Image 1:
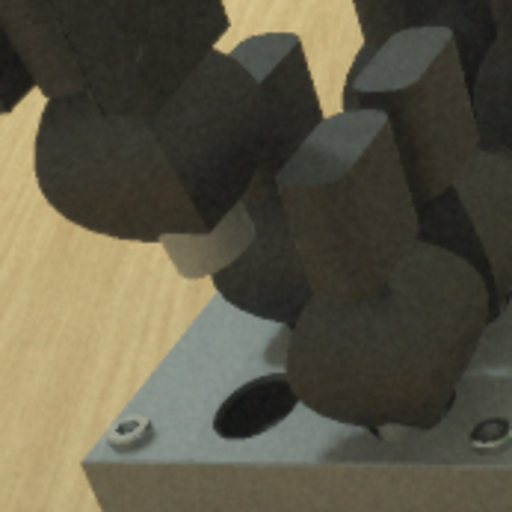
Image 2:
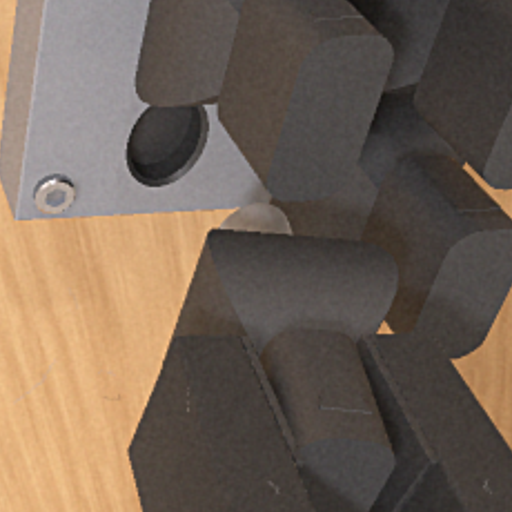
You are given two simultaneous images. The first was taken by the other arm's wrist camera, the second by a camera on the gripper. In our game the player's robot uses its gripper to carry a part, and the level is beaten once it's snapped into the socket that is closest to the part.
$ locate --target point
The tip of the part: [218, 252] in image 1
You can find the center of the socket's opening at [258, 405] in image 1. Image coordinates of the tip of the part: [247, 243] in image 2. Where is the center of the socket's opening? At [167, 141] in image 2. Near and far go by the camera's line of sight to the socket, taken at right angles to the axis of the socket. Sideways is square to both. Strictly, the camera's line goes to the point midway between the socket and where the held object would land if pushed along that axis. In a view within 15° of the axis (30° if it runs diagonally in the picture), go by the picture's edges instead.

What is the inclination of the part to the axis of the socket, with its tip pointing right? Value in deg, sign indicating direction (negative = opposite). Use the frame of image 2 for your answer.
+9
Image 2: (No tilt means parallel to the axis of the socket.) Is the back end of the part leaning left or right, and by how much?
Left, 9°
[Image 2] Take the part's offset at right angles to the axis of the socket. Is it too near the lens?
No
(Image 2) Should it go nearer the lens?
Yes
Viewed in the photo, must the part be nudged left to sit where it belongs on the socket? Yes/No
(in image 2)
Yes
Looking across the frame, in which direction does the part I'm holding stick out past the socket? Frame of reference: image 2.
To the right.
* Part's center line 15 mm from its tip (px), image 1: [166, 162]
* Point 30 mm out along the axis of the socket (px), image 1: [196, 235]
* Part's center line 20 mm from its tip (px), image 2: [272, 334]
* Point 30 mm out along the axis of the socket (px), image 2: [231, 248]
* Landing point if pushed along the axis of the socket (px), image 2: [186, 145]
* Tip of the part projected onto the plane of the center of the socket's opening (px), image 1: [275, 409]
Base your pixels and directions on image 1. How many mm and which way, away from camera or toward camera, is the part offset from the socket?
2.5 mm toward the camera.
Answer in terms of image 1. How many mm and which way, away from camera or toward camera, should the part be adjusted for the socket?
2.5 mm away from the camera.
